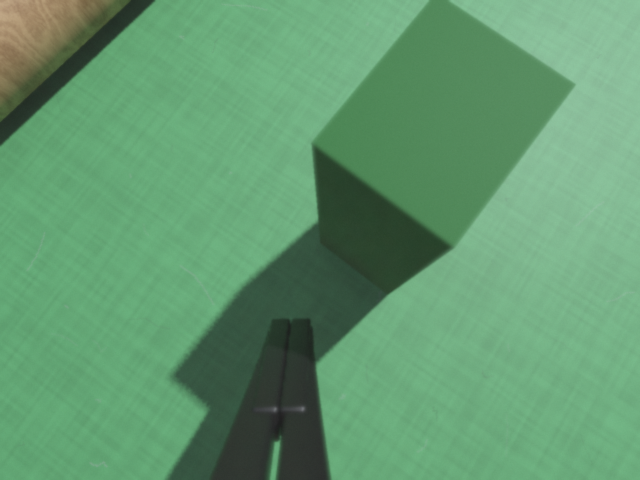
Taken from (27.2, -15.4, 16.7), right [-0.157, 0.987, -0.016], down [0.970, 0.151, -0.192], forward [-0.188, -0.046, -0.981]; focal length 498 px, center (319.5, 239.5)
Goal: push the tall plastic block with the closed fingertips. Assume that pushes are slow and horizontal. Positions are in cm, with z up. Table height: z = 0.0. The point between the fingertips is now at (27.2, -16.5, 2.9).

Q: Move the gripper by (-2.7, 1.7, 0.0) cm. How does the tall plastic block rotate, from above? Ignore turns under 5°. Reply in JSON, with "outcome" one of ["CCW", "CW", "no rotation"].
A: {"outcome": "no rotation"}

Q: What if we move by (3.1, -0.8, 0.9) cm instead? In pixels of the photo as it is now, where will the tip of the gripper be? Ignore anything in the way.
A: (234, 452)
